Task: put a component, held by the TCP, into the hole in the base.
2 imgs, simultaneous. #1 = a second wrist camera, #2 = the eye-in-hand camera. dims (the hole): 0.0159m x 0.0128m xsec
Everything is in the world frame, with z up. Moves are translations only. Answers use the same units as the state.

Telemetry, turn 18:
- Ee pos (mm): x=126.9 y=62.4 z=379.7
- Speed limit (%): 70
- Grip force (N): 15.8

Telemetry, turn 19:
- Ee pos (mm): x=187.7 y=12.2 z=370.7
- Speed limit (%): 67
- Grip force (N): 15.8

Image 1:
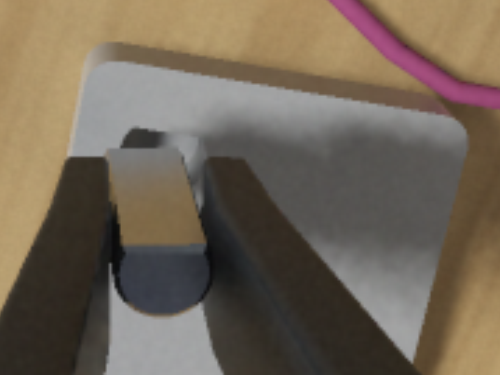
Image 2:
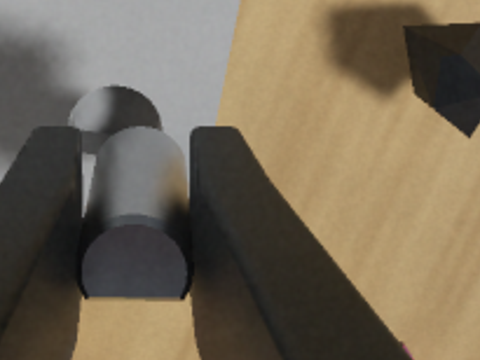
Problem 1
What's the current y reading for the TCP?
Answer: 12.2 mm

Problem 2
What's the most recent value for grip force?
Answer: 15.8 N

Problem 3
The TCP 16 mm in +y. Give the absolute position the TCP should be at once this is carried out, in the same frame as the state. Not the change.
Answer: x=187.7 y=28.2 z=370.7

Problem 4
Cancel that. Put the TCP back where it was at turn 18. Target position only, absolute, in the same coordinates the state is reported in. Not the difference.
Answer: x=126.9 y=62.4 z=379.7
